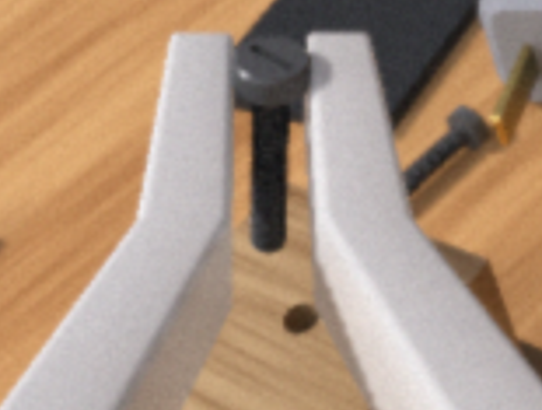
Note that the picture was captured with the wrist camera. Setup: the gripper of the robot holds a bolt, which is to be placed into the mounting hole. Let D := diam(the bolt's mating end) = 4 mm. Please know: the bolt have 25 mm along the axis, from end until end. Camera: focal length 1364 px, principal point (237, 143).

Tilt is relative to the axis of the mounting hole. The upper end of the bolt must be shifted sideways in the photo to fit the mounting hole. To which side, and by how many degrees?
Left, 19.2°

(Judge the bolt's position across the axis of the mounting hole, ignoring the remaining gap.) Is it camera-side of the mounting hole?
No.

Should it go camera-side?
Yes.

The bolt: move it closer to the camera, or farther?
Closer
